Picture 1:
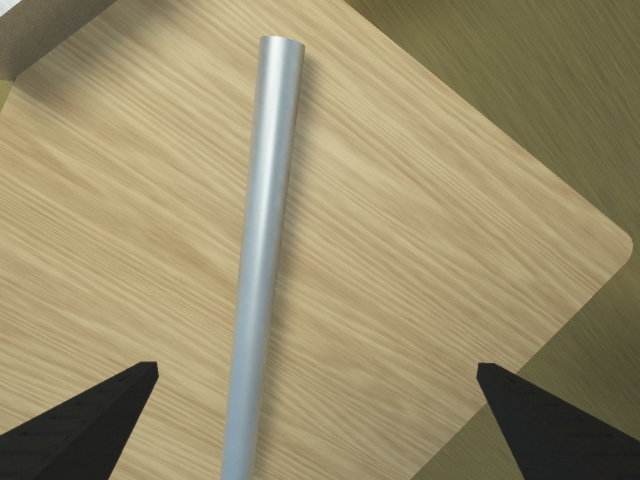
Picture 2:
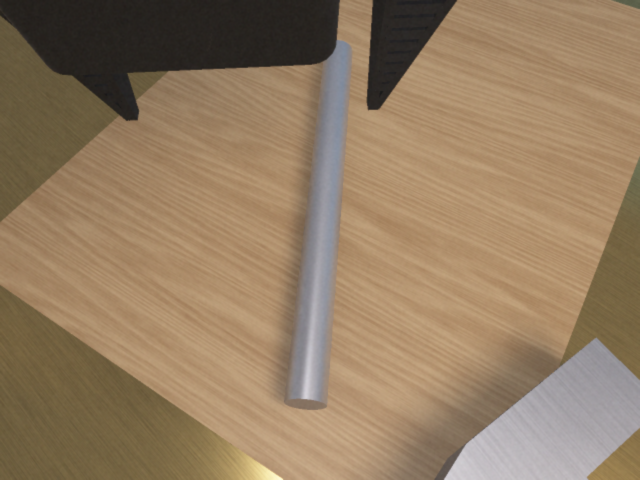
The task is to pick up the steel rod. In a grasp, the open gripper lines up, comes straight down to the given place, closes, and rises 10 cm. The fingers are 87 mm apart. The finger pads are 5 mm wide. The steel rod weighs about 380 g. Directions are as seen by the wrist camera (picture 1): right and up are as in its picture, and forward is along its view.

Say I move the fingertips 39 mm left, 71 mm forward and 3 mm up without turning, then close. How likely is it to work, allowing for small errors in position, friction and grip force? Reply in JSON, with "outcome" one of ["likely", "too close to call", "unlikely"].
{"outcome": "likely"}

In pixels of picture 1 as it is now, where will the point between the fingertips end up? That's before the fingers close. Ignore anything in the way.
(236, 308)

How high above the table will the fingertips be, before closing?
6 mm

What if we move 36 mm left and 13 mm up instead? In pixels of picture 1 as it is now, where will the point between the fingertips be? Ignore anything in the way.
(185, 321)

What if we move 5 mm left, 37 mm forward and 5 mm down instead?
(306, 347)

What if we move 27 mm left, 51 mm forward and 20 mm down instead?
(252, 375)

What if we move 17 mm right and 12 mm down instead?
(381, 413)

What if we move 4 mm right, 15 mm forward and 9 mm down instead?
(332, 380)

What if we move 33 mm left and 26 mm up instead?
(197, 274)

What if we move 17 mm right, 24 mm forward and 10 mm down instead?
(367, 375)

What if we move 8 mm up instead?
(317, 340)
